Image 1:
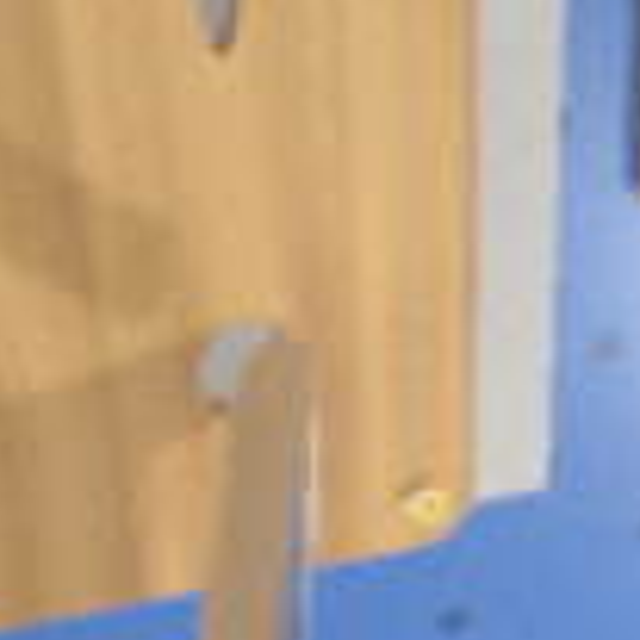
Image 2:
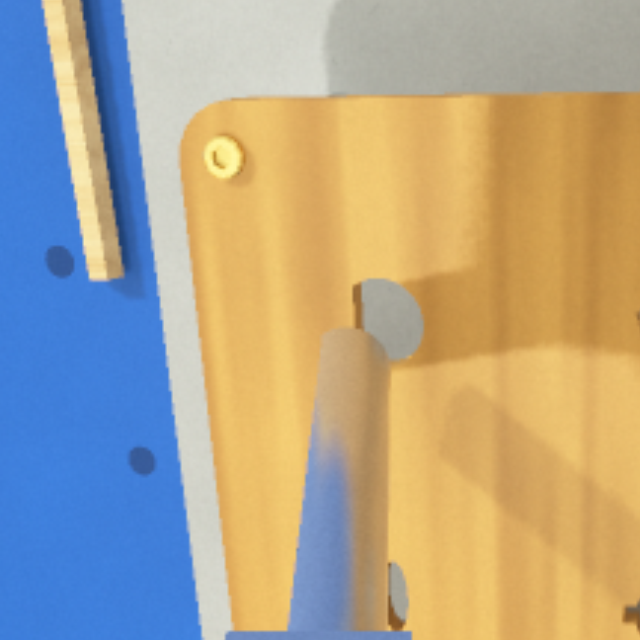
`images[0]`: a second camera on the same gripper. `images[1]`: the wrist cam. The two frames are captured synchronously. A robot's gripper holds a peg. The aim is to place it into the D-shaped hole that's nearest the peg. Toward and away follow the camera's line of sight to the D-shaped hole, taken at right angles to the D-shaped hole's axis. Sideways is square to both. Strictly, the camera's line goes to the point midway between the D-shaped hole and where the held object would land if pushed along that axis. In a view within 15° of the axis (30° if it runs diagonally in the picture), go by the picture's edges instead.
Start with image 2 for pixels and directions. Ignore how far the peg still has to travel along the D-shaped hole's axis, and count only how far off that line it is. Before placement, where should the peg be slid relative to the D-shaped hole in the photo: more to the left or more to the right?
It should be slid more to the right.
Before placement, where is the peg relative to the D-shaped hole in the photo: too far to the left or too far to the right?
It's too far to the left.
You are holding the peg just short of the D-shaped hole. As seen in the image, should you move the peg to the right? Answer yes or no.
Yes
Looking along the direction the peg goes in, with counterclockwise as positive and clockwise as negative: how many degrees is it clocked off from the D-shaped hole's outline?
-4°
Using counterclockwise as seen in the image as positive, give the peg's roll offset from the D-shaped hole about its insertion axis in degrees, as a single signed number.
-4
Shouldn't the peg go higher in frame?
Yes
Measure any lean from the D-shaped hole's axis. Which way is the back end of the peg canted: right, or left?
It's canted right.
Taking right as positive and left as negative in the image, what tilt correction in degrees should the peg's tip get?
16°
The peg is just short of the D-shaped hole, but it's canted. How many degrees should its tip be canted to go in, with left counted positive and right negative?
-16°
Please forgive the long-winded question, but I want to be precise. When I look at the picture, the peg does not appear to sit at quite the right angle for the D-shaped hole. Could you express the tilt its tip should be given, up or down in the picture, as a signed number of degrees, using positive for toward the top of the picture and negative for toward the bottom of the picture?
-7°
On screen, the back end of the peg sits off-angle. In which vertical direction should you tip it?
Up
